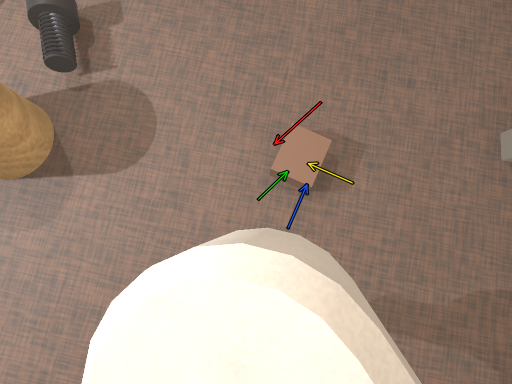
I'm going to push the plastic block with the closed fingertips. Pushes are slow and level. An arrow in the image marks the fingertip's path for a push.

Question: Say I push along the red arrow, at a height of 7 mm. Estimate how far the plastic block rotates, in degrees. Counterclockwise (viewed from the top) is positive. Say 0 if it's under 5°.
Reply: 49
